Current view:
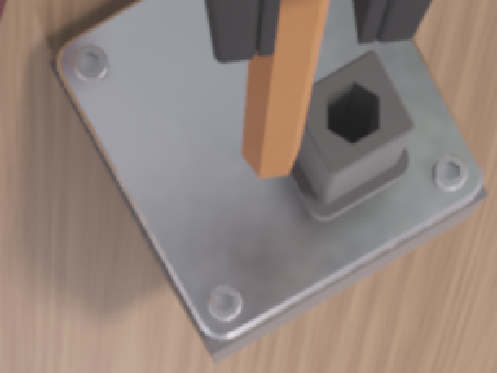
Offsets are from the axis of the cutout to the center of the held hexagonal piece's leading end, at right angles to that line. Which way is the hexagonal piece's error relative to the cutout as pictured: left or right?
Left
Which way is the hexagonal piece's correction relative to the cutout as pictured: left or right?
Right
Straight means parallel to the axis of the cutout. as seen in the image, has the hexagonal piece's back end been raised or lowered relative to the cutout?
it's been raised.
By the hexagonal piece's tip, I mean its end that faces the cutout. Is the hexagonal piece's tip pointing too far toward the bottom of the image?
Yes
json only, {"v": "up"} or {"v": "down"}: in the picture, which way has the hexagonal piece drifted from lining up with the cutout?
{"v": "down"}
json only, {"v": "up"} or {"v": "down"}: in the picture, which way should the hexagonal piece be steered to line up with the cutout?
{"v": "up"}
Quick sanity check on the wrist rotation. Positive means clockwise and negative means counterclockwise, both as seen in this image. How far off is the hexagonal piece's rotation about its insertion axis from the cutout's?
22°
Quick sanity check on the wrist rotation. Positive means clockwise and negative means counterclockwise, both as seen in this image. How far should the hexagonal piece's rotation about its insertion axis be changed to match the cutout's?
-22°
